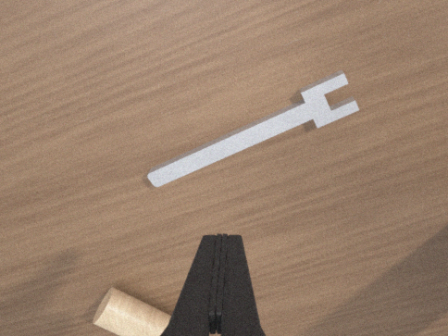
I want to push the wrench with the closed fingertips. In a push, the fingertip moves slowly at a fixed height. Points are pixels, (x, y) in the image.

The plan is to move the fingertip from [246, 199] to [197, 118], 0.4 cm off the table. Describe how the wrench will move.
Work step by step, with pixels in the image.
In the image, it goes mostly up.
The center of mass is at [254, 132].
The push's line passes left of the center of mass.
Pushing up, left of the center of mass, turns it clockwise.
Answer: It slides, and turns clockwise by about 25° (seen from above).
